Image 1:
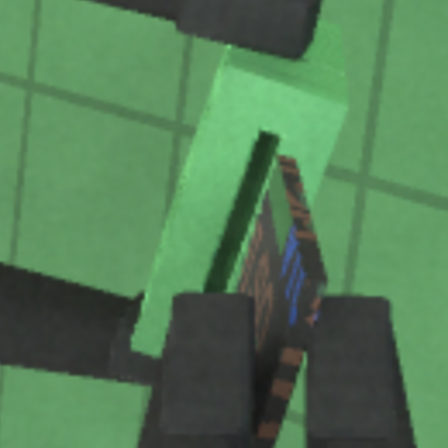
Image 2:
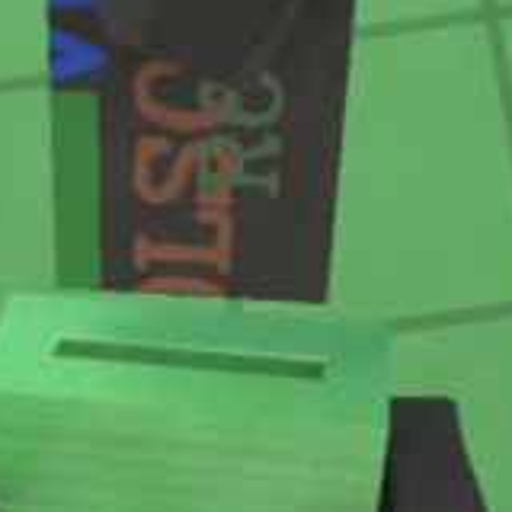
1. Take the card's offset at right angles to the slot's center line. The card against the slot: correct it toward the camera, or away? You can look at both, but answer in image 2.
toward the camera
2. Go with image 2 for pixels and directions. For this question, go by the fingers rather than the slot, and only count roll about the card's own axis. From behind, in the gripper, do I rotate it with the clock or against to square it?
against
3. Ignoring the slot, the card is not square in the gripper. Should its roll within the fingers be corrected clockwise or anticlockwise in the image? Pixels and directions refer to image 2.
Anticlockwise
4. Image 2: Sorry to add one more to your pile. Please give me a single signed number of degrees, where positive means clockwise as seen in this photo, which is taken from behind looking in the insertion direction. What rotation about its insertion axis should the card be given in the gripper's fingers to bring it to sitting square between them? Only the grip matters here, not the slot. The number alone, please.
-15
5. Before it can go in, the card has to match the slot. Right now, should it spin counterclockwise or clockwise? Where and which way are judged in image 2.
clockwise
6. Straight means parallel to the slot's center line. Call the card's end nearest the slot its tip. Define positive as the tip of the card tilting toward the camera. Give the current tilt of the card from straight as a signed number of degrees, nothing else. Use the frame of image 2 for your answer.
6
